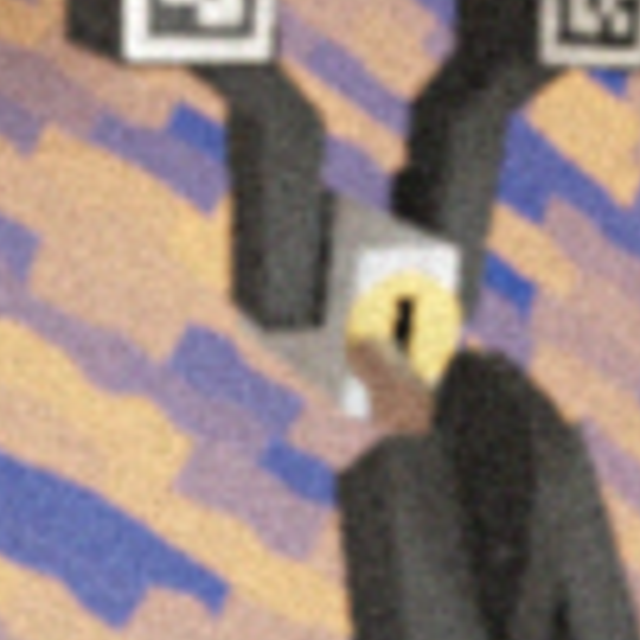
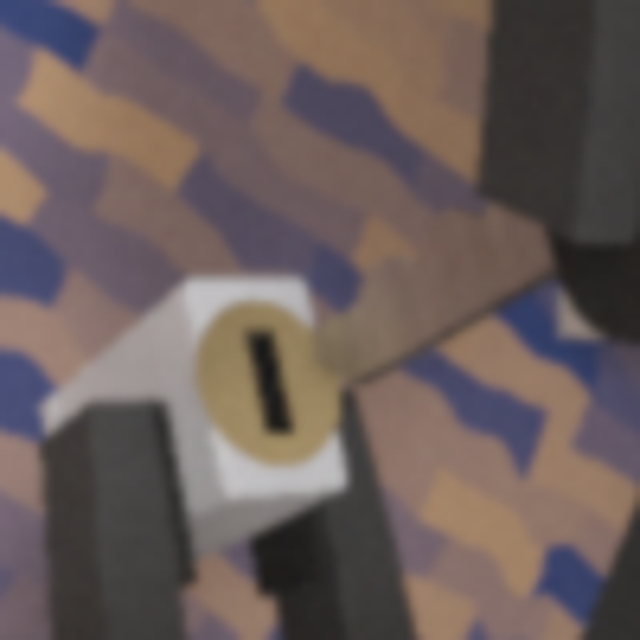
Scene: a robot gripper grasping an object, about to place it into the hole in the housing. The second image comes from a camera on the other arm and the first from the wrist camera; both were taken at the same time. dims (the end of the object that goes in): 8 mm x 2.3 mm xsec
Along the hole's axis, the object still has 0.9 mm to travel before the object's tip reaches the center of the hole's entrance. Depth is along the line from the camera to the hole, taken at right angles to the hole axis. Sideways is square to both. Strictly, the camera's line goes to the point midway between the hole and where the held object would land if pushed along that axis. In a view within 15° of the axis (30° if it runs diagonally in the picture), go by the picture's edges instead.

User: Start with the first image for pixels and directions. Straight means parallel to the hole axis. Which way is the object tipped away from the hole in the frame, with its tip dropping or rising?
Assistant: rising

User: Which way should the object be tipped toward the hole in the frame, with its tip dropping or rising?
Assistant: dropping

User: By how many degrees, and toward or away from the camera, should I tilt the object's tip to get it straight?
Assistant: 8 degrees, toward the camera.

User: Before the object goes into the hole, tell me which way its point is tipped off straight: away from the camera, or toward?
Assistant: Away

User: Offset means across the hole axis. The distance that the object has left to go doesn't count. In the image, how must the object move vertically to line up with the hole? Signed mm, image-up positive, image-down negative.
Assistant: +4.6 mm

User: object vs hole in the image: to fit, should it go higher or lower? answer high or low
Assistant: high

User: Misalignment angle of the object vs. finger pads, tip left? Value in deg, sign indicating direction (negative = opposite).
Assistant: -10

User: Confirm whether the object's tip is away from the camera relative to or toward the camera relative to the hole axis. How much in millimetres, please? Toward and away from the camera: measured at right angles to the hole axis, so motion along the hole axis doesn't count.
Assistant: 3.5 mm toward

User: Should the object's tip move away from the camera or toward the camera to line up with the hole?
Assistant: Away

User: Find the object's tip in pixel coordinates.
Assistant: (360, 358)

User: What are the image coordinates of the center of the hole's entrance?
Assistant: (402, 334)

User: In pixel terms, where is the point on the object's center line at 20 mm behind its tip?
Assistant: (422, 432)

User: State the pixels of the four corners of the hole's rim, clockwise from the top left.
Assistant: (394, 294), (418, 293), (409, 372), (386, 374)

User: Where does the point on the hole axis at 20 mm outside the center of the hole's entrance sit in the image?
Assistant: (500, 398)

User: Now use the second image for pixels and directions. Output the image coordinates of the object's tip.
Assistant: (323, 350)

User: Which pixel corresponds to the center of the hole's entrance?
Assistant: (269, 382)

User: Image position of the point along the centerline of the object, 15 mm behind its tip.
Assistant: (451, 273)

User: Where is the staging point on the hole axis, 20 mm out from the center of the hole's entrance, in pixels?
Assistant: (411, 281)

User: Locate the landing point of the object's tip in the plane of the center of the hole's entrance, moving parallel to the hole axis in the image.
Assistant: (317, 354)

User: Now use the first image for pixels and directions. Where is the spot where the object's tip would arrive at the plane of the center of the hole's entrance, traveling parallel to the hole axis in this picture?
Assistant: (356, 356)

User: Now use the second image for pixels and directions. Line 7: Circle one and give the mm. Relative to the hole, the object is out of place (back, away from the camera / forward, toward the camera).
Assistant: Back, away from the camera, 5.8 mm

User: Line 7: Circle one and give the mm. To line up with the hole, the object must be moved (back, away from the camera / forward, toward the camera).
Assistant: Forward, toward the camera, 5.8 mm
